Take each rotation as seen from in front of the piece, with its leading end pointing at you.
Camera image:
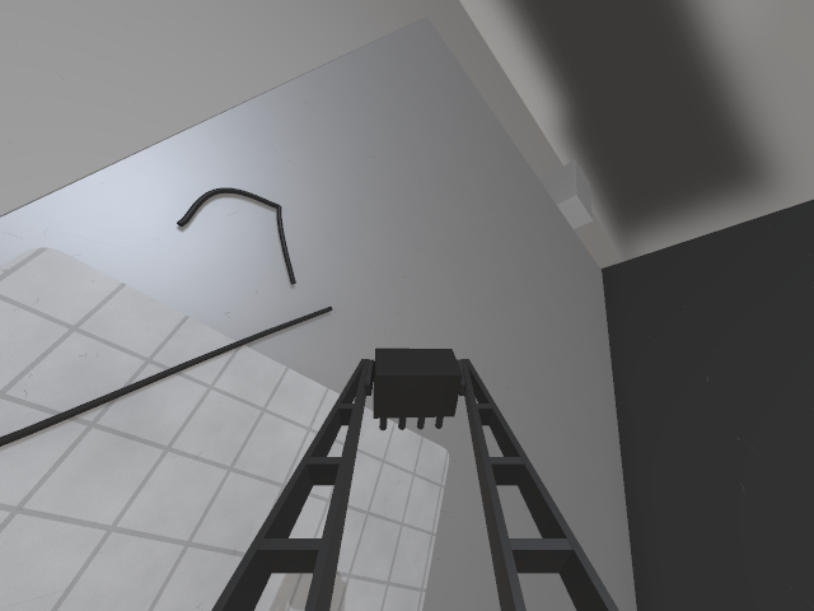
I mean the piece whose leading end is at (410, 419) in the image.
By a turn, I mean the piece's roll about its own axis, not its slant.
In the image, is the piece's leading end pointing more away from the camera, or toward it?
Away

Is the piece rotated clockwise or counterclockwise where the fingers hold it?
Clockwise
